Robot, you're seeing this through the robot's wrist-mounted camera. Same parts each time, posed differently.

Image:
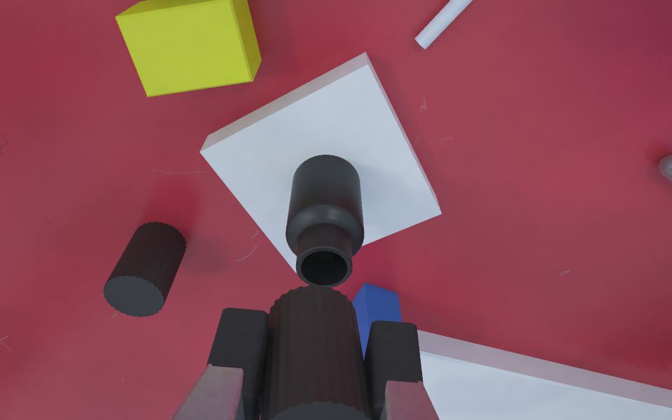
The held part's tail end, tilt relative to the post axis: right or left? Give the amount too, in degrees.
Right, 4 degrees
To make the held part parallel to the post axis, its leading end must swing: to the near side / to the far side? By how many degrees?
Near side, 5 degrees
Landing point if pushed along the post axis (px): (314, 268)

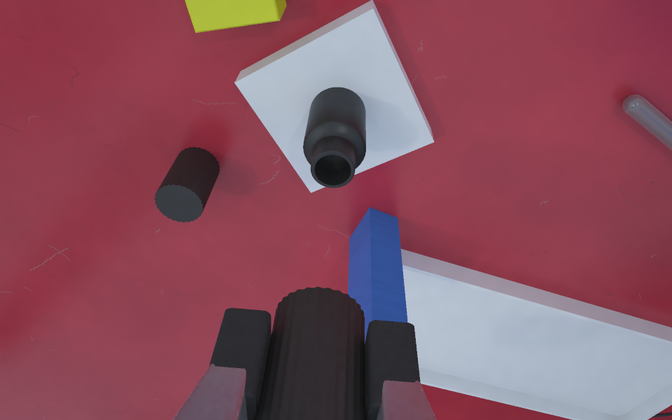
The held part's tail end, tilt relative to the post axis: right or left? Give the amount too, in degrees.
0 degrees
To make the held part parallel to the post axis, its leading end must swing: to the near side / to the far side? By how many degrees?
0 degrees
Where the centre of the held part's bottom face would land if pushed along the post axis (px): (332, 169)

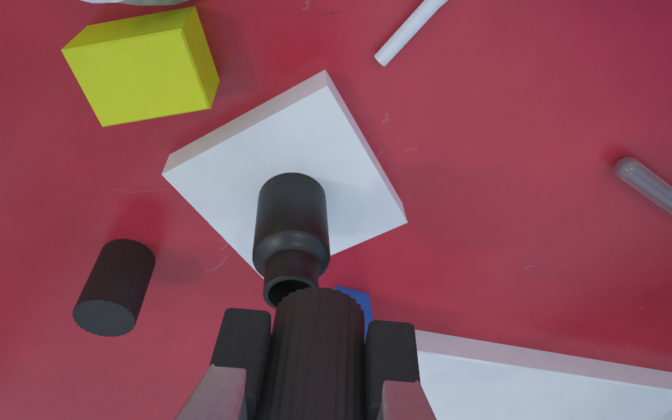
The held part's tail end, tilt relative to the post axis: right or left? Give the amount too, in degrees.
Left, 6 degrees
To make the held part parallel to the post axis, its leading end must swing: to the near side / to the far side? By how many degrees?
0 degrees
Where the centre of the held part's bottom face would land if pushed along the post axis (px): (317, 270)

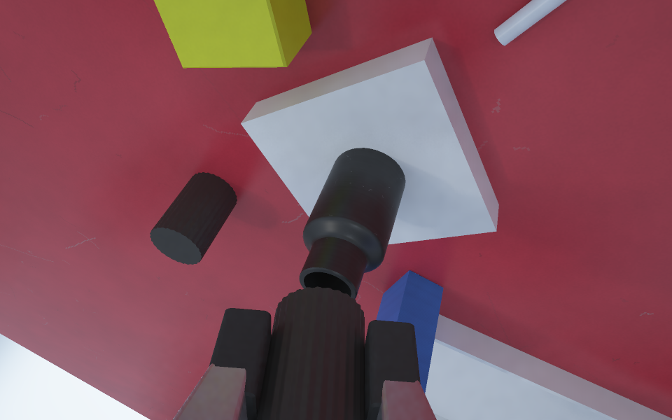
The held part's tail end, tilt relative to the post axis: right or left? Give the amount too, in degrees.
Right, 12 degrees
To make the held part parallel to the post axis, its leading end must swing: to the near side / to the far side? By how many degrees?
Near side, 11 degrees
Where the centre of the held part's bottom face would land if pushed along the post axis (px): (331, 285)

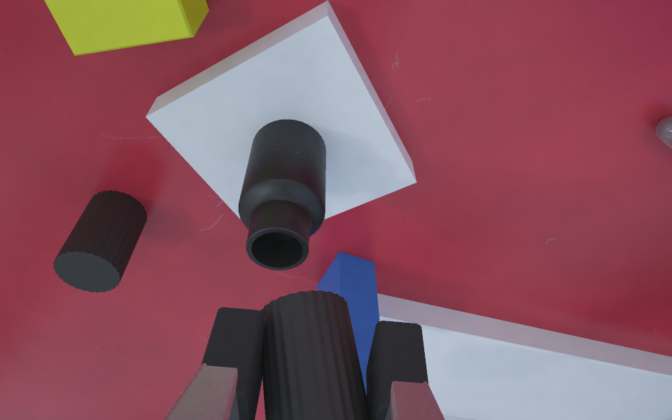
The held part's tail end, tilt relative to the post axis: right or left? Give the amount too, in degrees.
Right, 11 degrees
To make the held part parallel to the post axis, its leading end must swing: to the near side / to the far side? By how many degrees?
Far side, 9 degrees
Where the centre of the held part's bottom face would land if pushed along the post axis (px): (305, 269)
